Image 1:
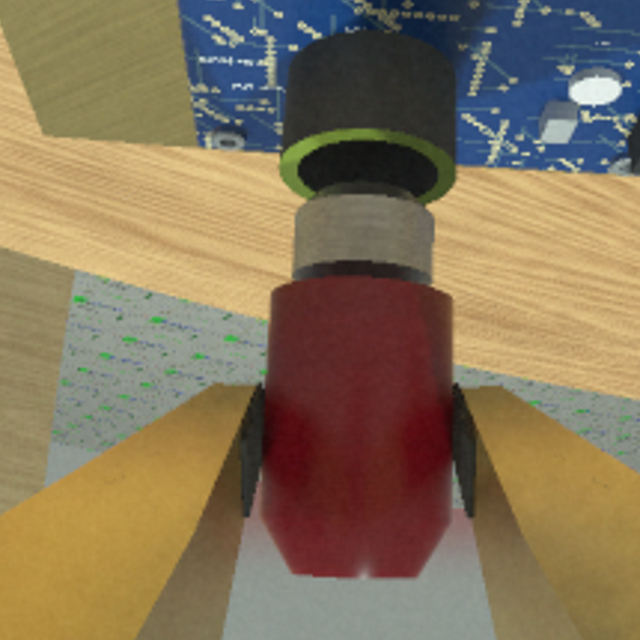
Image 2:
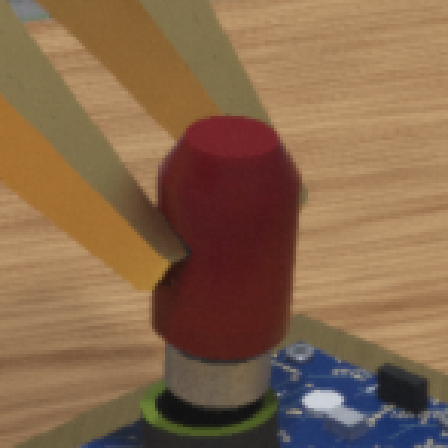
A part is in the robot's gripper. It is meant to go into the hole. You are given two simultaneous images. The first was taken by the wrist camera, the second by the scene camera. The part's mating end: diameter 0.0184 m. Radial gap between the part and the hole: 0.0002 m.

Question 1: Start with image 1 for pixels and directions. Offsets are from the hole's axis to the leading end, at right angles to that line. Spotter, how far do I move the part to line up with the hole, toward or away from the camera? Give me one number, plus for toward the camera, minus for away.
+2 mm
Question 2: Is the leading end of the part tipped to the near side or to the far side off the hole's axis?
Near side
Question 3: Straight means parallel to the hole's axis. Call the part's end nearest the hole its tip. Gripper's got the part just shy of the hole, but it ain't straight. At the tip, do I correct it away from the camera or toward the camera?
Away
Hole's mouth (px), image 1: (367, 174)
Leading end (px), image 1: (365, 198)
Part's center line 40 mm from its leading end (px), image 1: (356, 502)
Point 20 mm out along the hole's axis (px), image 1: (362, 316)
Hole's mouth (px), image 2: (209, 402)
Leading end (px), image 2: (215, 391)
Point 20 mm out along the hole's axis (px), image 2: (205, 298)
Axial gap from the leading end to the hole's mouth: 3 mm
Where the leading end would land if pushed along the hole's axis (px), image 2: (216, 405)
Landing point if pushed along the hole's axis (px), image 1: (366, 180)
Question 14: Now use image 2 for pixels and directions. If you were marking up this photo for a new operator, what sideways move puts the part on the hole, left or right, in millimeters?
Left, 1 mm
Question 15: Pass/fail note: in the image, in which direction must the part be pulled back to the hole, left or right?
Left
